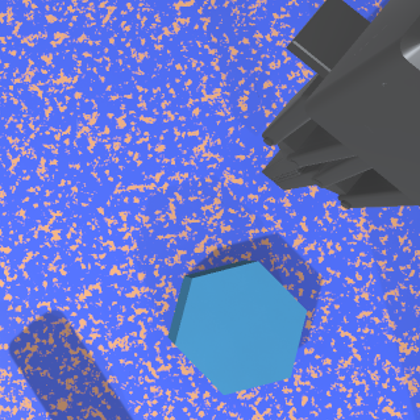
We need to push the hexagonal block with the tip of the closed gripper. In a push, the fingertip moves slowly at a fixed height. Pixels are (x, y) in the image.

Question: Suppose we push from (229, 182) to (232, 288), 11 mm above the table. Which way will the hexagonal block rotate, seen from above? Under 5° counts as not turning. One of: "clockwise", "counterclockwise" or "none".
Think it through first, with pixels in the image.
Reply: In the image, it goes mostly down.
The center of mass is at (234, 324).
The push's line passes through the center of mass.
Pushing down, through the center of mass, slides it with almost no turn.
Answer: none
